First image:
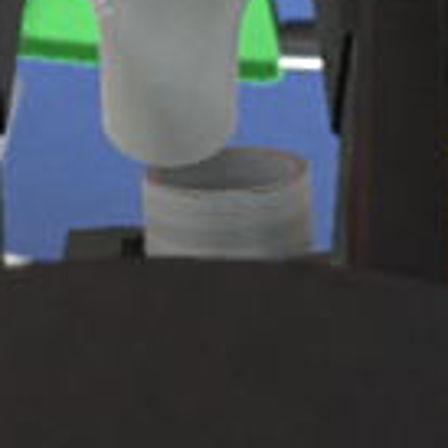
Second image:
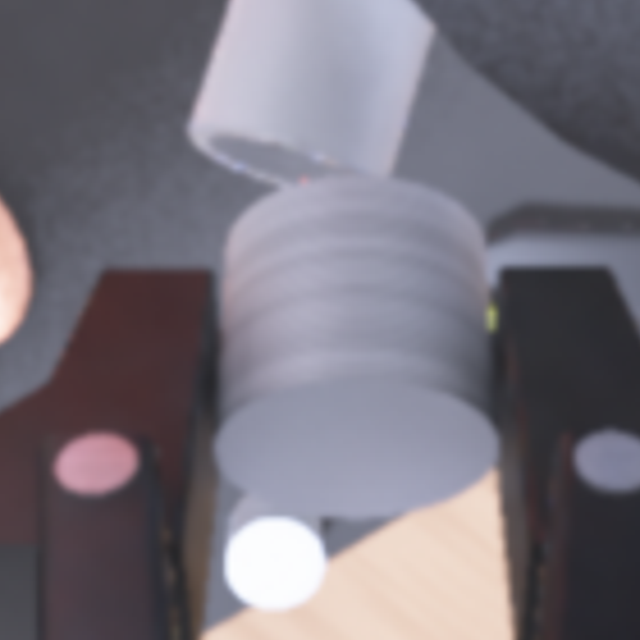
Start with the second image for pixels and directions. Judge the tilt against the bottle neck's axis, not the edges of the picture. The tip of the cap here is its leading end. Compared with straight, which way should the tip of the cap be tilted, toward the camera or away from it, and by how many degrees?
Toward the camera, 28°
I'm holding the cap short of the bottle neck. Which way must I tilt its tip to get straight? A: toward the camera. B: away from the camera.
A
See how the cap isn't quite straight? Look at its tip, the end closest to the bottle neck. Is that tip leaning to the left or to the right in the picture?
Left
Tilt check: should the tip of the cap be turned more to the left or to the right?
right
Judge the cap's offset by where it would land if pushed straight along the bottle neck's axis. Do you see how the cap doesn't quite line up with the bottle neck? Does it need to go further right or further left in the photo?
It needs to go further left.
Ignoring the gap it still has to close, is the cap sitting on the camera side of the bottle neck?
Yes
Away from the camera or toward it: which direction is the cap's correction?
Away from the camera.
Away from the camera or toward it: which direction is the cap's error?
Toward the camera.
